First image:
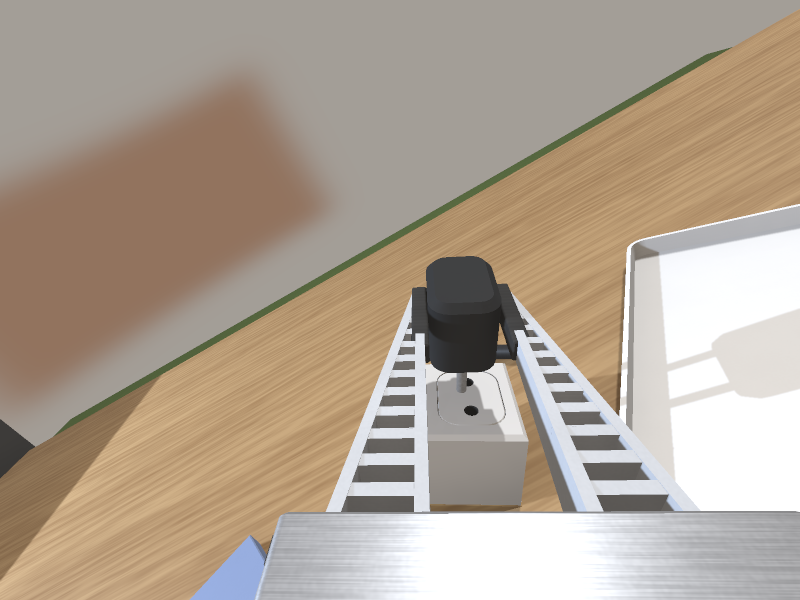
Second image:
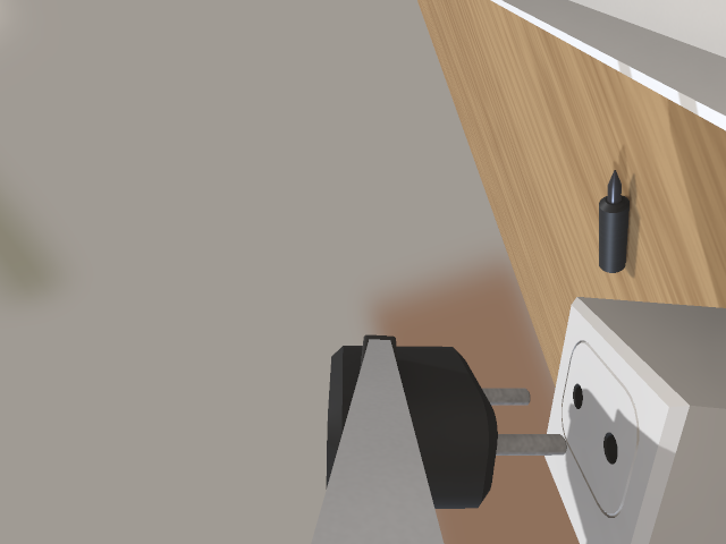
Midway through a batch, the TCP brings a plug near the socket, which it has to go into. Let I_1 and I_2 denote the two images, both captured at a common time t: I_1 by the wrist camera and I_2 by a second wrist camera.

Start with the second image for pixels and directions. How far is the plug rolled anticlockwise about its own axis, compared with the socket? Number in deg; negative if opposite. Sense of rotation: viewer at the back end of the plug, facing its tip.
1
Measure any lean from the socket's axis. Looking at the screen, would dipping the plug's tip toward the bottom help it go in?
Yes
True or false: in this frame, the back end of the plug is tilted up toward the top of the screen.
False
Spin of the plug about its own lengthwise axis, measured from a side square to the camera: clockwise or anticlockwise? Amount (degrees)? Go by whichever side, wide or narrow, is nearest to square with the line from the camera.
35° clockwise
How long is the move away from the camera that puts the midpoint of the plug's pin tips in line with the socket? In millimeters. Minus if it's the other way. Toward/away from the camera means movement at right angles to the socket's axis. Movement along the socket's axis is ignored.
-6.2
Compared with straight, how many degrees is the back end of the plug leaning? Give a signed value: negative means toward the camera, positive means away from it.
-8°
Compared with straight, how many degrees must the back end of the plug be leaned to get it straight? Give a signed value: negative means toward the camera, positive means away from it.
+8°
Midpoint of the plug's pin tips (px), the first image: (459, 373)
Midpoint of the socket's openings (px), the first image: (469, 395)
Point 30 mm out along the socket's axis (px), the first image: (470, 340)
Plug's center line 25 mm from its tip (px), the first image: (460, 332)
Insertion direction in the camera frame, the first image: [0.06, 0.89, 0.45]
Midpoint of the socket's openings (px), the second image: (592, 419)
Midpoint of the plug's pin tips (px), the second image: (543, 418)
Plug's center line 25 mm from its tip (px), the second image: (443, 418)
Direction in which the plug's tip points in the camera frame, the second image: [1.00, 0.02, 0.07]
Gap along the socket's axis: 8.9 mm
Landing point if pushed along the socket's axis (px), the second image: (581, 422)
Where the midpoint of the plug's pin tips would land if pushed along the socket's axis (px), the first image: (459, 388)
